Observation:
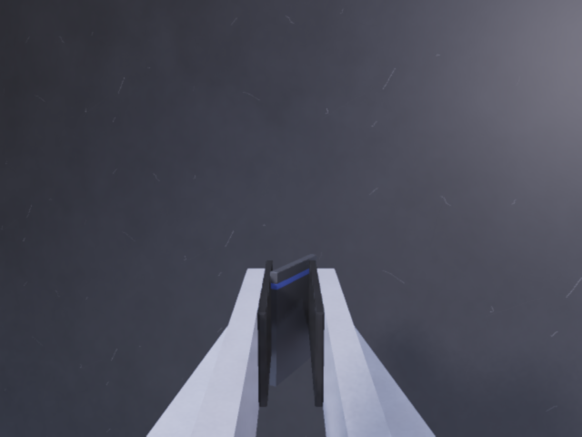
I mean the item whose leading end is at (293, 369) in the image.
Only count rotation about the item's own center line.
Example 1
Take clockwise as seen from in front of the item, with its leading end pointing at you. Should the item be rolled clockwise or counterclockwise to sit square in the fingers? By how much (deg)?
clockwise, 28 degrees
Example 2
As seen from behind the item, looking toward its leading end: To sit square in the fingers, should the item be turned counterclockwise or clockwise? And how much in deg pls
counterclockwise, 28 degrees
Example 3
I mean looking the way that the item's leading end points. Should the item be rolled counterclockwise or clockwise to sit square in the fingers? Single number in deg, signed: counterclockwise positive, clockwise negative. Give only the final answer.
28
